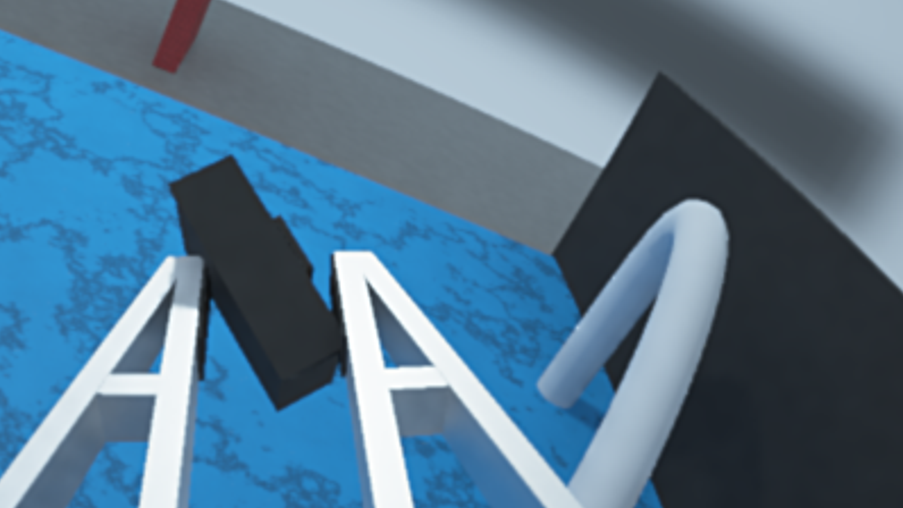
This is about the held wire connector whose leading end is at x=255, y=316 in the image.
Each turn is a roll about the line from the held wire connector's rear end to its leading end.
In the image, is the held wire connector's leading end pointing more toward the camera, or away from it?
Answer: Away
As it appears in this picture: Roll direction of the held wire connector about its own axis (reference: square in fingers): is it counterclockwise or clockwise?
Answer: Counterclockwise
